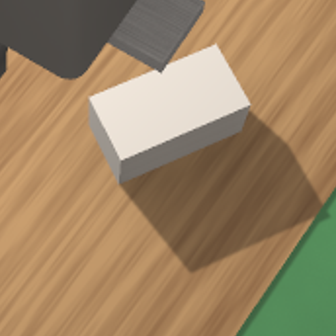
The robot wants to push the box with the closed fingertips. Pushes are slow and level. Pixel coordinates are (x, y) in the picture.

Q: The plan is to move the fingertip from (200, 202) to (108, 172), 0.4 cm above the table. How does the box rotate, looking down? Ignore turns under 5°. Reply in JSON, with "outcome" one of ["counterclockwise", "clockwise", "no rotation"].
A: {"outcome": "clockwise"}
